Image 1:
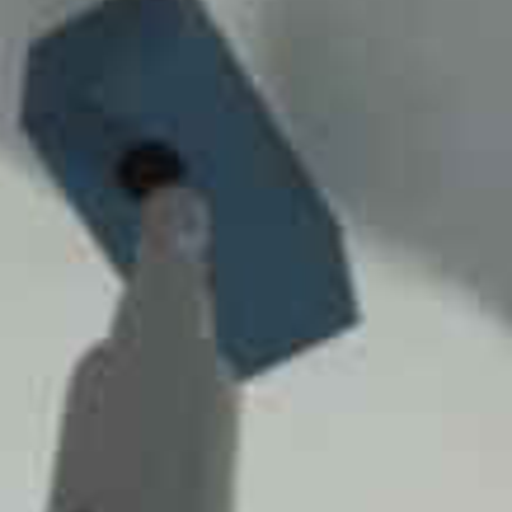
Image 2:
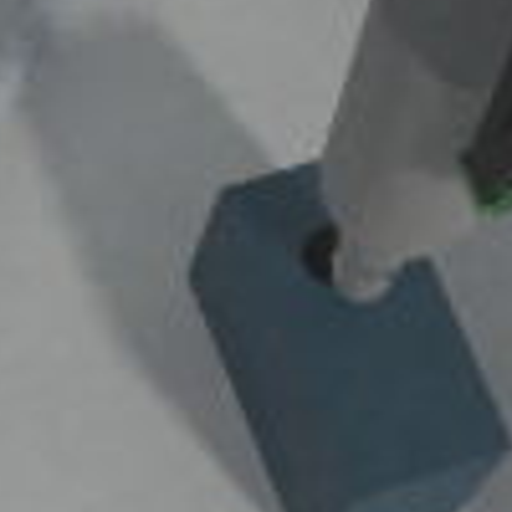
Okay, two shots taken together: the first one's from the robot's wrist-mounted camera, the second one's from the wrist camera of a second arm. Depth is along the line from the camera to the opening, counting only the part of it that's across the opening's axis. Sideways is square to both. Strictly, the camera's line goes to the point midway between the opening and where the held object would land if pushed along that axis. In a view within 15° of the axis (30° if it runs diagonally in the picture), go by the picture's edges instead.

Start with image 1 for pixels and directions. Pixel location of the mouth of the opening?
(150, 172)
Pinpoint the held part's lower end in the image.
(176, 211)
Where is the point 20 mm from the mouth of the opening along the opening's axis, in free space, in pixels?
(152, 259)
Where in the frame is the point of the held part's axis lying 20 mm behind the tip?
(162, 329)
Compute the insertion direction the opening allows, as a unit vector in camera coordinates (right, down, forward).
[0.00, -0.41, 0.91]
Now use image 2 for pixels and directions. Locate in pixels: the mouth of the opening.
(334, 256)
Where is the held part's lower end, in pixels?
(360, 272)
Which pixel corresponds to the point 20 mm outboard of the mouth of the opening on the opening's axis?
(376, 173)
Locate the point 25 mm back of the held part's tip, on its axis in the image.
(393, 197)
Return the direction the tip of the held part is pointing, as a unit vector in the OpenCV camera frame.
[0.11, 0.28, 0.96]
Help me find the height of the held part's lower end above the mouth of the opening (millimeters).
3
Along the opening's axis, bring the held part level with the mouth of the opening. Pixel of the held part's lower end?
(353, 285)
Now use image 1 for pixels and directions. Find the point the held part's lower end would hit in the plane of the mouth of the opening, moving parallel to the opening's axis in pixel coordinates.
(175, 198)
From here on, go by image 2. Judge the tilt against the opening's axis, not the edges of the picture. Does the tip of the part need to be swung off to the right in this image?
No.
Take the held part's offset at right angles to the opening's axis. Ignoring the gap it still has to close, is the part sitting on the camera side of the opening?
Yes
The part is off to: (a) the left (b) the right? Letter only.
b
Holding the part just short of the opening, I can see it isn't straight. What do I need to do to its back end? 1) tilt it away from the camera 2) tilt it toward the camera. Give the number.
1
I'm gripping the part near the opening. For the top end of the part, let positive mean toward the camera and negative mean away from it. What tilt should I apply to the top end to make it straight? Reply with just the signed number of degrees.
-9
